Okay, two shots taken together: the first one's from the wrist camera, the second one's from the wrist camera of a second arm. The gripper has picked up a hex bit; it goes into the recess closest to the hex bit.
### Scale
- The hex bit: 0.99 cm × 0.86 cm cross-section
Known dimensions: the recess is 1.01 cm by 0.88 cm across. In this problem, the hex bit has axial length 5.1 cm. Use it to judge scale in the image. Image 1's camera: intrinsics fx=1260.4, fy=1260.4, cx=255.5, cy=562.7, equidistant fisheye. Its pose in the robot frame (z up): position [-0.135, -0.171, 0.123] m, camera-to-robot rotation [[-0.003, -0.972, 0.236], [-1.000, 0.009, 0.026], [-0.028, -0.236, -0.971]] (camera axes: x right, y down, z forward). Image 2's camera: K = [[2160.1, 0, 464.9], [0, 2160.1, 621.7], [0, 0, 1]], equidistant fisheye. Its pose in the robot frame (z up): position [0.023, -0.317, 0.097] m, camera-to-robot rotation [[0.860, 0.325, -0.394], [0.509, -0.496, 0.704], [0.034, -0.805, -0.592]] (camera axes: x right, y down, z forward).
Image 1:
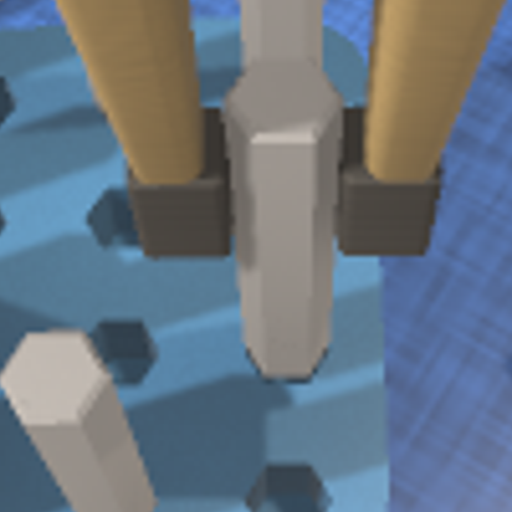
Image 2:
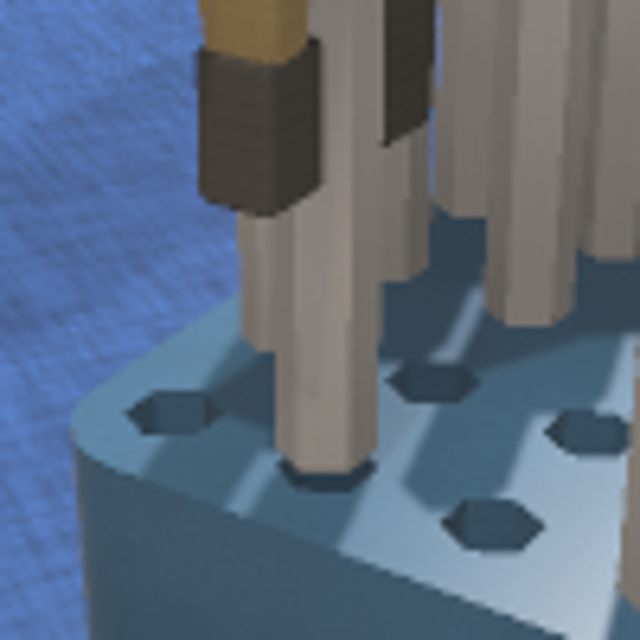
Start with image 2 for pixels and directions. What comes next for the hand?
It's lined up and straight, so slide it straight in.
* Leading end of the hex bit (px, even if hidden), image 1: [286, 345]
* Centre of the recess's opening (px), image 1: [286, 350]
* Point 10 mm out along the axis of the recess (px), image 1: [286, 314]
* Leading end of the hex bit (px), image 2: [326, 452]
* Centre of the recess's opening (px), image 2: [326, 466]
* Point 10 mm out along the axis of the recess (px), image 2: [326, 377]
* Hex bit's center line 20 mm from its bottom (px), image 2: [326, 266]
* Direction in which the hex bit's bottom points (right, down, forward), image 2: [-0.03, 0.81, 0.59]
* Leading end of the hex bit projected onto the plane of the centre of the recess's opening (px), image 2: [326, 466]
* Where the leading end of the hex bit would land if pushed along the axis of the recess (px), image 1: [286, 350]
